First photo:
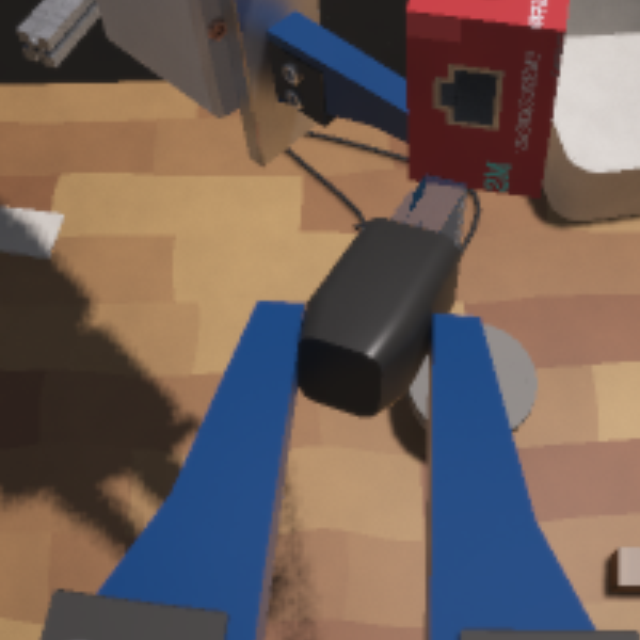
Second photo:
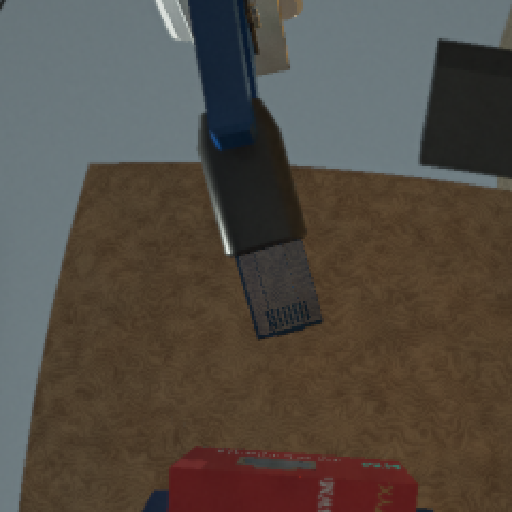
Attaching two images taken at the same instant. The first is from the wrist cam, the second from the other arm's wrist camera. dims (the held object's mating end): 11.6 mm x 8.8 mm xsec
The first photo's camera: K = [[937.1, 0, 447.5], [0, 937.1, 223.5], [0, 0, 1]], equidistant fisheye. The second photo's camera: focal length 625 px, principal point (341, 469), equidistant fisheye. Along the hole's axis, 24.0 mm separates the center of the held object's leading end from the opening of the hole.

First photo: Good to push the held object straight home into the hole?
Not yet. Swing the held object's tail end 12° to the right and 18° away from the viewer, pivoting on its tip. Move the held object 1.1 mm to the right and 1.0 mm toward the viewer. Then slide it straight in.
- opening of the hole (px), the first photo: (474, 98)
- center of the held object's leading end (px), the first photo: (443, 211)
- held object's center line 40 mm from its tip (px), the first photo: (339, 377)
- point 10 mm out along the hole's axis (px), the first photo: (465, 141)
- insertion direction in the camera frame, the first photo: [0.16, -0.78, 0.60]
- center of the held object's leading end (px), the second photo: (290, 329)
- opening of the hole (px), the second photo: (276, 462)
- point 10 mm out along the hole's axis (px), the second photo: (280, 407)
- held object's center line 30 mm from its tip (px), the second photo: (246, 165)
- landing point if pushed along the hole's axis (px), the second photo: (281, 464)
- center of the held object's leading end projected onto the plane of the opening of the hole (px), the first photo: (466, 100)
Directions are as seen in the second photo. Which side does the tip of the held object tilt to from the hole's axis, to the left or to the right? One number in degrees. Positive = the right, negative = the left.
19
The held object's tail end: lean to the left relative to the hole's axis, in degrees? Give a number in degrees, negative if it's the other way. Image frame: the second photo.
19
